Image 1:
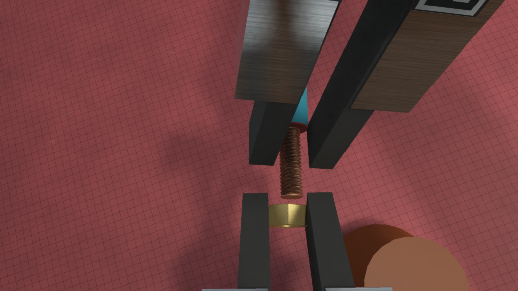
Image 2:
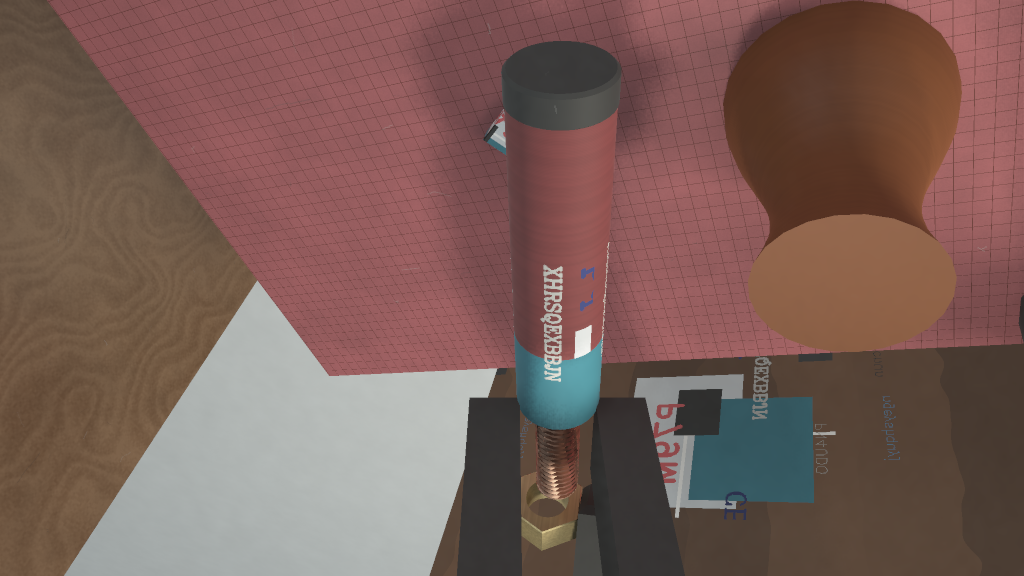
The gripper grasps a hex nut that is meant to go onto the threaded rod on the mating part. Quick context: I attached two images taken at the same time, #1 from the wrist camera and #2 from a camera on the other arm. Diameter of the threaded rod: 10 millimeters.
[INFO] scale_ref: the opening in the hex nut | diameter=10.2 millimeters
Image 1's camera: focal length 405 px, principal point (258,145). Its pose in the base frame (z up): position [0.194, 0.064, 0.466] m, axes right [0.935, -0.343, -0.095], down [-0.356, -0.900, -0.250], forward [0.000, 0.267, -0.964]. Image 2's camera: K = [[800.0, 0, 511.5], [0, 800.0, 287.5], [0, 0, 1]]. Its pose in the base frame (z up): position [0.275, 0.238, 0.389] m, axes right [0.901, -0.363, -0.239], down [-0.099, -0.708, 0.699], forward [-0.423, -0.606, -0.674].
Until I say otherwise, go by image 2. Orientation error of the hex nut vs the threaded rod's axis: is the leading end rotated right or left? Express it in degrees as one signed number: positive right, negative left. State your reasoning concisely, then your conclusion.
Leading end at (547,498)
10 mm back along its center line: (546,519)
If it were straight, that would be at (547,520)
The difference has a component of 0.7 px left
At about 4.02 px/mm, that's 0.7 / 4.02 = 0.2 mm
Its back end leans asin(0.2 / 10) = 1° that way, so its leading end points right
Answer: 1
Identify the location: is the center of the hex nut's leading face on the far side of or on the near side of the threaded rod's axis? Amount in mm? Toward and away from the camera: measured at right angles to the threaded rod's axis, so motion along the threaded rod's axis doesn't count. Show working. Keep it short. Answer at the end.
Image 2: leading end at (547,498), threaded rod at (557,482)
Image 1: leading end at (287,206), threaded rod at (291,197)
Let g be the gap along the axis, d the offset away from image 2's camera, and s the offset to the right in image 2
s ≈ -2.3 mm
In image 2 it looks 3.6 mm out along the axis: 0.56 g - 0.83 d - 0.01 s = 3.6
In image 1 it looks 3.6 mm out along the axis: 0.98 g + 0.17 d + 0.03 s = 3.6
Solving: g = 4.0 mm, d = -1.6 mm
Answer: near side, 1.6 mm
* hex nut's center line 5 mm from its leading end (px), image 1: (287,217)
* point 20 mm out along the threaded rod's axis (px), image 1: (293,244)
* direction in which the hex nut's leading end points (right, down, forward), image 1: [0.01, -0.96, 0.27]
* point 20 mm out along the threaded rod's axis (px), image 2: (556,527)
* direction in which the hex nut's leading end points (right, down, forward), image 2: [-0.02, -0.71, -0.70]
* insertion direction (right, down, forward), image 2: [-0.03, -0.74, -0.67]
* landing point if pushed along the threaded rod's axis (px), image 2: (547,488)
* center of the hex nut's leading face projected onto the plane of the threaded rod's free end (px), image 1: (287,196)
